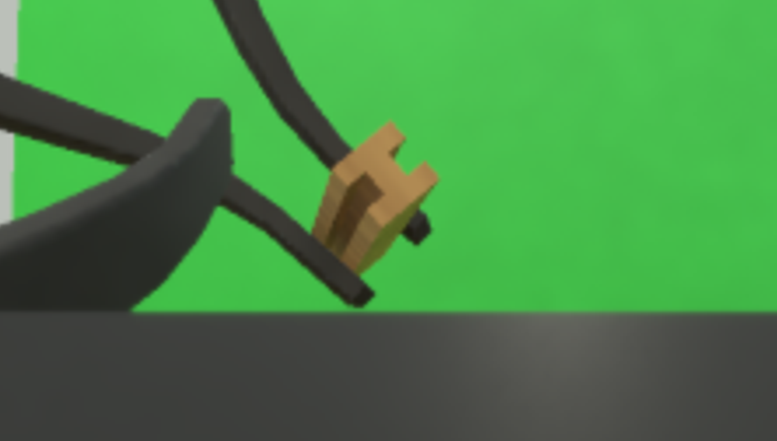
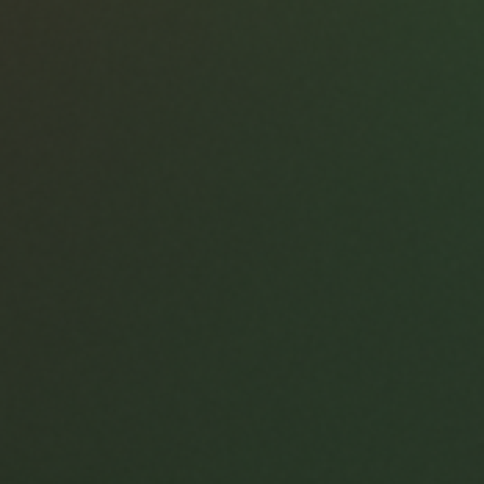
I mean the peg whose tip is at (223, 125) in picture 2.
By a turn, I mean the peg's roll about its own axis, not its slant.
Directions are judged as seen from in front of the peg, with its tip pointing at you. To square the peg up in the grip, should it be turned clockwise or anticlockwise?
anticlockwise
